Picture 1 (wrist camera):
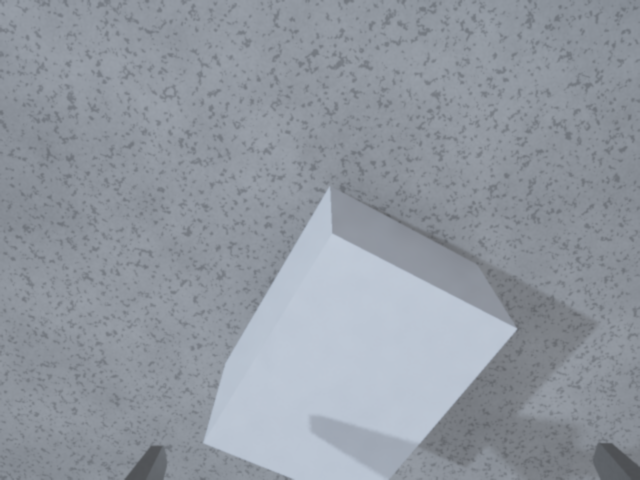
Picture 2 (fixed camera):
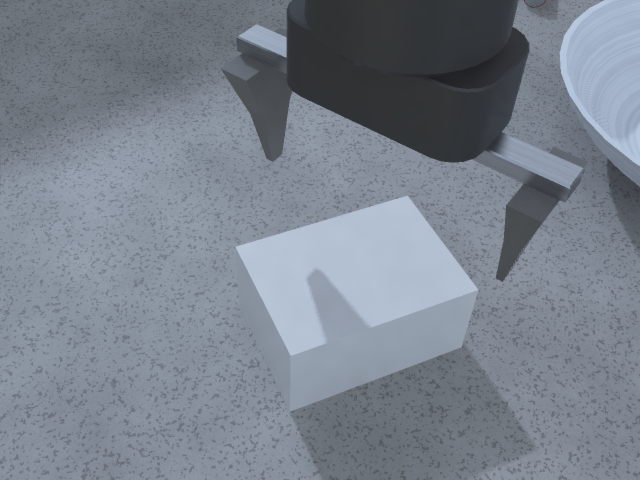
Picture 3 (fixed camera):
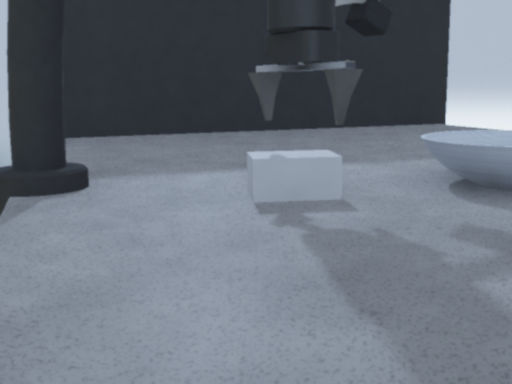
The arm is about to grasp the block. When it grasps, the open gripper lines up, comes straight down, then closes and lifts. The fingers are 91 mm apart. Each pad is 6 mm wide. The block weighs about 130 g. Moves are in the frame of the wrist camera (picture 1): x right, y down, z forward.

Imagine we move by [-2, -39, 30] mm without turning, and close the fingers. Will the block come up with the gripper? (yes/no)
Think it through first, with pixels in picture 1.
Open fingertips: [193, 265] and [528, 262]
Their height above the table: 20 mm
Way in: clear.
The fingers overlap it by 16 mm from their tips.
They meet a corner or a slope.
That's too steep for friction to hold.
Answer: no

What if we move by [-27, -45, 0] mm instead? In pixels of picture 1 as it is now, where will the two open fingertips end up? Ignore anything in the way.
[39, 241] and [468, 237]
